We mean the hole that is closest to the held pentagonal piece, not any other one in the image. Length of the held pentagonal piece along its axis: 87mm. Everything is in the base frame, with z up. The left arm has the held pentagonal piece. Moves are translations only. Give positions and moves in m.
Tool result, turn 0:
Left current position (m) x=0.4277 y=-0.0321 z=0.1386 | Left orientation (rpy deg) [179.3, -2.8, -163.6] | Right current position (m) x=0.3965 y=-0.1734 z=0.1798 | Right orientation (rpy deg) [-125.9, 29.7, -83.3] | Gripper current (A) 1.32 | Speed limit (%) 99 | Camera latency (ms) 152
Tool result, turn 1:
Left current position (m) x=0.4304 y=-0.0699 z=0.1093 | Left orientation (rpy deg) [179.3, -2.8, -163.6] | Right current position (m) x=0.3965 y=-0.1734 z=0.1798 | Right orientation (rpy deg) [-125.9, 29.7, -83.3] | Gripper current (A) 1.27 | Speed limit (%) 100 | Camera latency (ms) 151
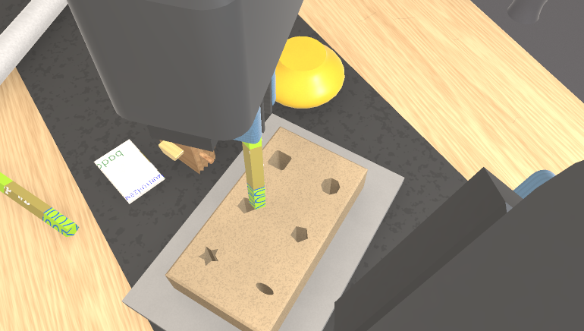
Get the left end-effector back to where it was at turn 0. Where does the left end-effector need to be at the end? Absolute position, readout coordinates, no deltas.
x=0.4277 y=-0.0321 z=0.1386
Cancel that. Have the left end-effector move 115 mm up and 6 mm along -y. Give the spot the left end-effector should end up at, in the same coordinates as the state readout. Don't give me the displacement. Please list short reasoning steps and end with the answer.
Now at x=0.4304 y=-0.0699 z=0.1093
Move by x=0.0000 y=-0.0060 z=0.1150
x: 0.4304 + 0.0000 = 0.4304
y: -0.0699 - 0.0060 = -0.0759
z: 0.1093 + 0.1150 = 0.2243
So: x=0.4304 y=-0.0759 z=0.2243
